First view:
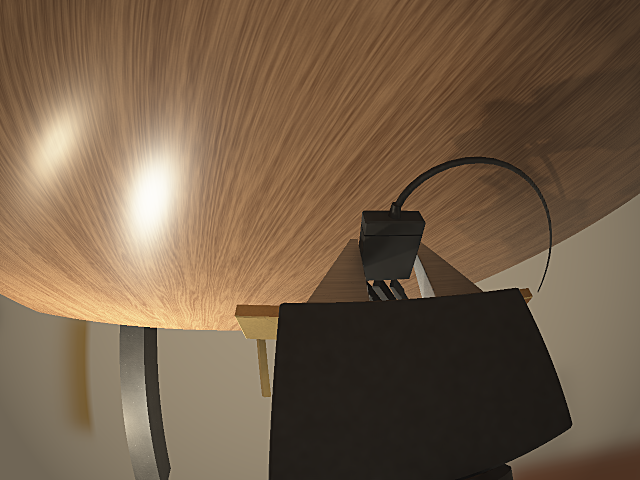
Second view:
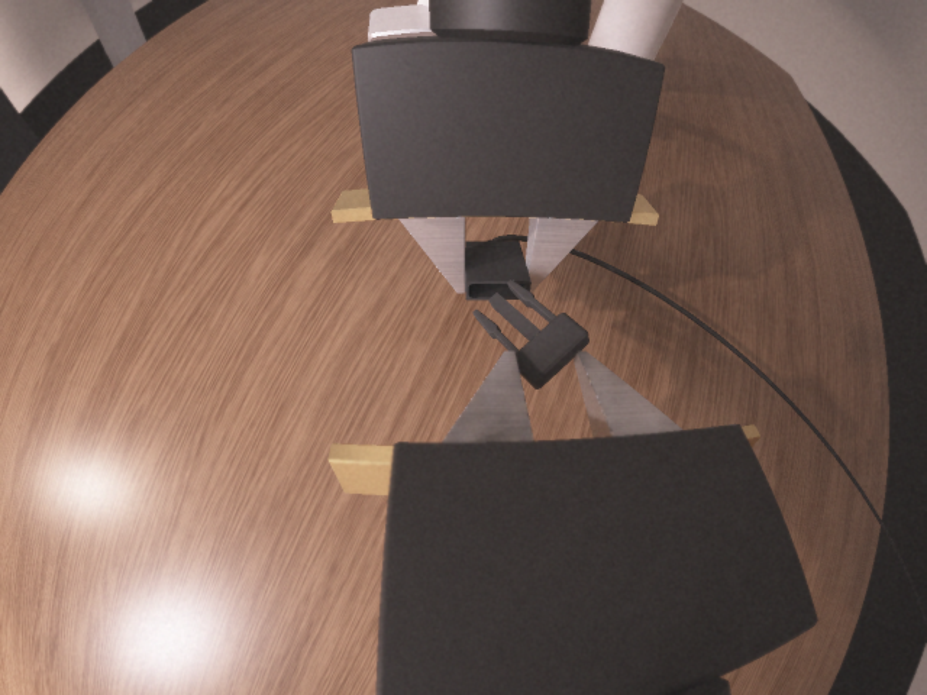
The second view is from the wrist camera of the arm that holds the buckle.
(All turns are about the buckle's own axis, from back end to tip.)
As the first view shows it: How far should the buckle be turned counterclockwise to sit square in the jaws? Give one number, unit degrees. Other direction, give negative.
27.3
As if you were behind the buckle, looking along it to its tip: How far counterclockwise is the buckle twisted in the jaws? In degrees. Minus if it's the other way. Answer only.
27.3
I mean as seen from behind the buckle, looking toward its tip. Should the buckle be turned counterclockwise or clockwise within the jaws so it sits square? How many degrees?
27.3° clockwise
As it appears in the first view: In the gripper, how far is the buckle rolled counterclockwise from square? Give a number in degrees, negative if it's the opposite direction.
-27.3
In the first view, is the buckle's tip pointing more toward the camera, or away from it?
Toward
